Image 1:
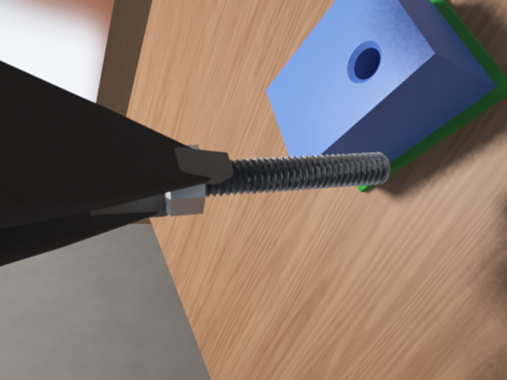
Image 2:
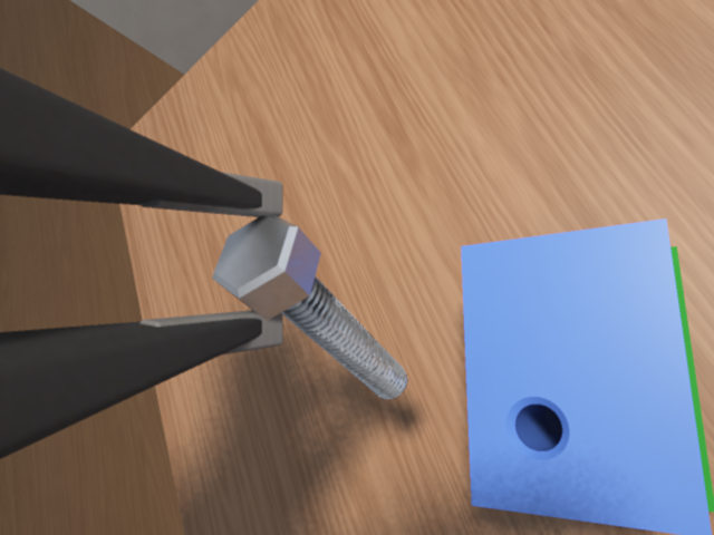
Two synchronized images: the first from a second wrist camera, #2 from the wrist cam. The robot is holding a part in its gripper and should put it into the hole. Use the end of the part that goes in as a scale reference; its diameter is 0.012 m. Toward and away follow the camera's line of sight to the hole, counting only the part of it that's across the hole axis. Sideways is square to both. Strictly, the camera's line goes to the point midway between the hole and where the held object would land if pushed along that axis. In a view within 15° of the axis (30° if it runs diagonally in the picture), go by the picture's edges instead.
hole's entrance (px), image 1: [363, 62]
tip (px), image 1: [380, 168]
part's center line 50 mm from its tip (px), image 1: [247, 176]
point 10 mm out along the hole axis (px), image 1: [346, 55]
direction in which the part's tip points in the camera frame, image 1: [0.96, -0.07, 0.27]
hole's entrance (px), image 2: [536, 427]
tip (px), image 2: [391, 382]
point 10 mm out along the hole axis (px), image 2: [528, 430]
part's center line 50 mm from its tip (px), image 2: [313, 308]
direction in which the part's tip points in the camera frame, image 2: [0.43, 0.54, 0.73]
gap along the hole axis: 3 mm
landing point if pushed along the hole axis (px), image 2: [395, 382]
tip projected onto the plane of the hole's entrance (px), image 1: [385, 169]

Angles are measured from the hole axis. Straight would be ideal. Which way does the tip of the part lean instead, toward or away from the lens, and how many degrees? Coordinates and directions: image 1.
Toward the lens, 15°

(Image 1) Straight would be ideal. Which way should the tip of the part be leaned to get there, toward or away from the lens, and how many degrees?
Away from the lens, 15°

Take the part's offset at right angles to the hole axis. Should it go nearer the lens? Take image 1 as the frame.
No

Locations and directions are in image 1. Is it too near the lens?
Yes

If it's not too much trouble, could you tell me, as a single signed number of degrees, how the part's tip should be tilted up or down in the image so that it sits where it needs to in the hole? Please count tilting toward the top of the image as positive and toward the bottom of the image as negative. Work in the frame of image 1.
-14°
